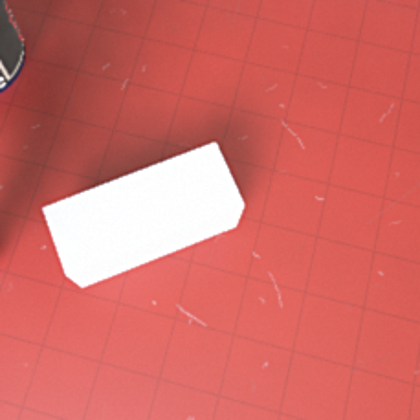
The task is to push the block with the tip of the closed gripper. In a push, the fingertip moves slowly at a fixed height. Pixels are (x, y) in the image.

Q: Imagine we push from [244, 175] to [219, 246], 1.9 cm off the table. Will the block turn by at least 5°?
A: Yes.
